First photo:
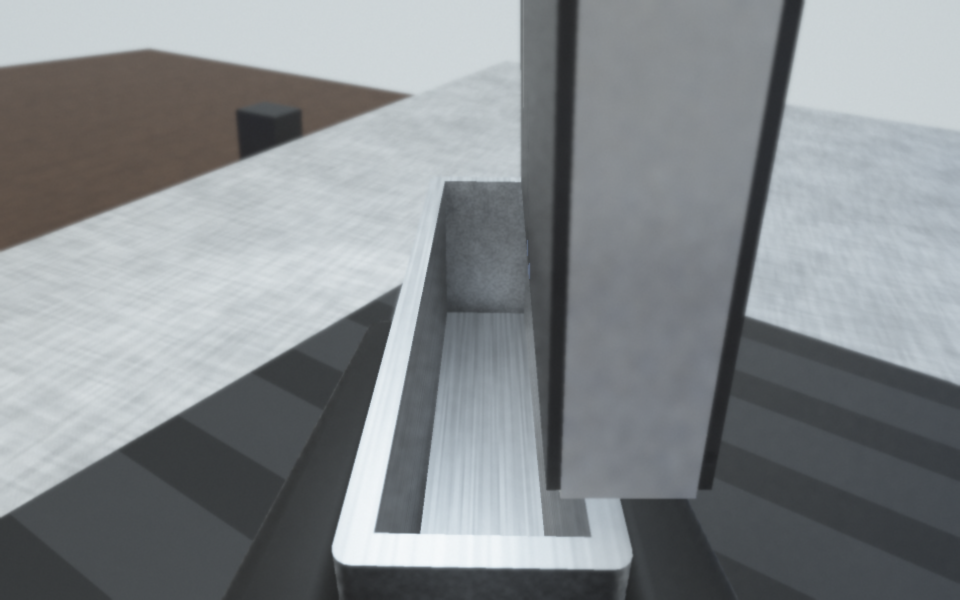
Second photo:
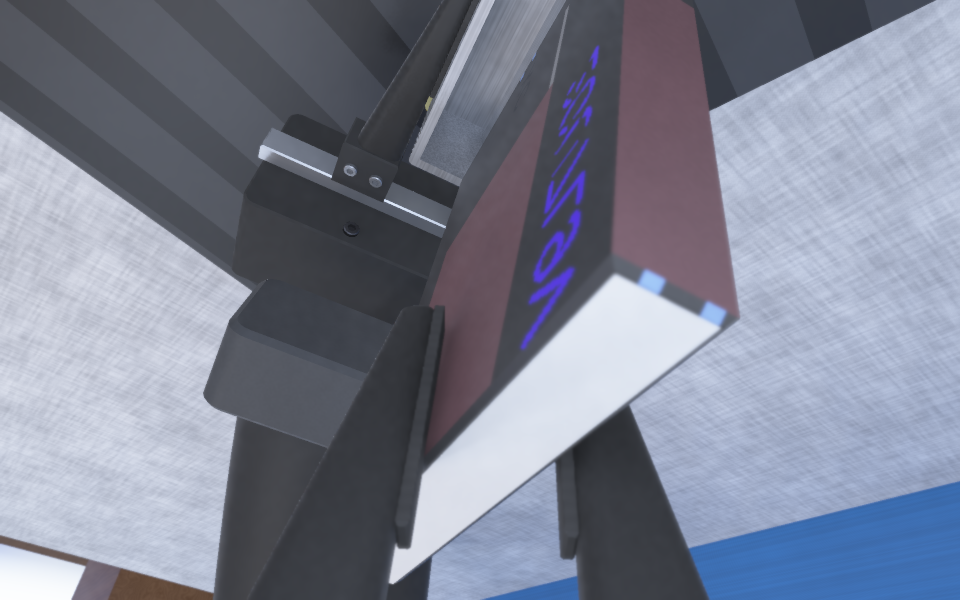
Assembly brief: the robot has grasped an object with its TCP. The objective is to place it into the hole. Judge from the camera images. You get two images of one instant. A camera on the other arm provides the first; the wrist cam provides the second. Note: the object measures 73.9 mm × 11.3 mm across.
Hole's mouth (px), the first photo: (485, 280)
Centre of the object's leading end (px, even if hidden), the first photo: (574, 269)
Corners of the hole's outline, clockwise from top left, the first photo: (444, 180), (530, 181), (591, 537), (373, 533)
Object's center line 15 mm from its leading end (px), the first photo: (579, 146)
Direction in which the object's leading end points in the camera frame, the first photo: [0.03, 0.88, 0.47]
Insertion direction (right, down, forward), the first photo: [-0.01, 0.88, 0.48]
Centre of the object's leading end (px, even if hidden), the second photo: (552, 73)
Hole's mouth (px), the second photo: (511, 45)
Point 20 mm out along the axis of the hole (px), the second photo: (500, 90)
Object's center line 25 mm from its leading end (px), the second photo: (540, 130)
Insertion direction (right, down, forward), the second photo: [0.14, -0.72, 0.68]
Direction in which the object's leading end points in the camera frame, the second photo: [0.18, -0.70, 0.69]
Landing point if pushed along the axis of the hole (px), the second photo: (553, 69)
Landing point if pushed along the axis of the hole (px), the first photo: (573, 283)

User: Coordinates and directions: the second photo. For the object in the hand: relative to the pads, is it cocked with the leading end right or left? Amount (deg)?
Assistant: 7 deg right

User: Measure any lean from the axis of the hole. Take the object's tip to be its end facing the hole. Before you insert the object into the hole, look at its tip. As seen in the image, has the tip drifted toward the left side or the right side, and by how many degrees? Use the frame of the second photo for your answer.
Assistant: The right side, 2 degrees

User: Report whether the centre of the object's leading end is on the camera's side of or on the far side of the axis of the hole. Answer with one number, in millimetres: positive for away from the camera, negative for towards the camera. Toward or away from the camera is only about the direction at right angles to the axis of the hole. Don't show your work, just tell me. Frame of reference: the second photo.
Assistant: 4

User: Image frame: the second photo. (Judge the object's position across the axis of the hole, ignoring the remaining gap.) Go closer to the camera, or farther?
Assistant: Closer.

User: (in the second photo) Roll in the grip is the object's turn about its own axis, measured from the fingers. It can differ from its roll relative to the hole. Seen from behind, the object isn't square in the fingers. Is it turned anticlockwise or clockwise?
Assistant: clockwise

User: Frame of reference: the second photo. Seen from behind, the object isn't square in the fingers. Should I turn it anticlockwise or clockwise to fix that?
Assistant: anticlockwise

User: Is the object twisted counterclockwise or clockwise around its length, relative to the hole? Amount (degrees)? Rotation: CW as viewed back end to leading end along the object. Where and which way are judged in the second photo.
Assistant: 1 deg clockwise

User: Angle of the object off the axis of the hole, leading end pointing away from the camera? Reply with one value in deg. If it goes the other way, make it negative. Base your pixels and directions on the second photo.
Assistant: 1

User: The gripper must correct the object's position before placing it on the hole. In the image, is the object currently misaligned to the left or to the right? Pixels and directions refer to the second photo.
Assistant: To the right
